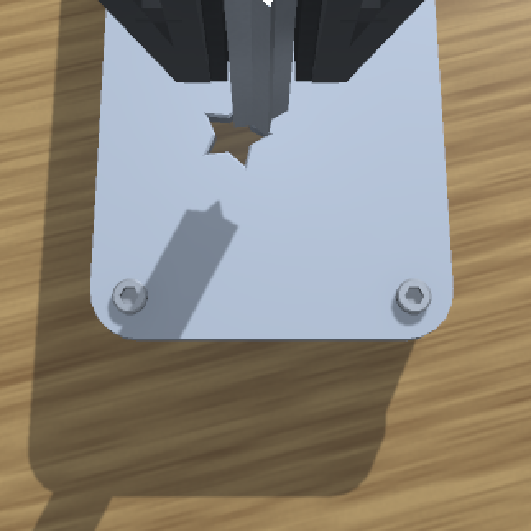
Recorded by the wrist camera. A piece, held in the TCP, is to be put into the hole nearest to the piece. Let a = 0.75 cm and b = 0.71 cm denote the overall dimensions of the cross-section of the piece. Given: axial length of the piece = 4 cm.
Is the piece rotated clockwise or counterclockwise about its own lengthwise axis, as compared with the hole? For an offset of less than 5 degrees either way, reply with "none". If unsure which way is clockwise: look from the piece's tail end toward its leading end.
none
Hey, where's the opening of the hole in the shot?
(234, 134)
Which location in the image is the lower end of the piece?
(258, 110)
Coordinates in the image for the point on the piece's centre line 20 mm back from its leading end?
(258, 52)
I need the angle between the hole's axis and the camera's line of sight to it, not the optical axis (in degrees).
18
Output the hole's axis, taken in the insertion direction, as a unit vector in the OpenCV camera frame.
[0.00, 0.33, 0.94]
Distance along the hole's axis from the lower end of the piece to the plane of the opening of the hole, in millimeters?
10.8 mm
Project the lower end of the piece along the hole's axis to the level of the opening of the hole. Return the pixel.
(258, 135)
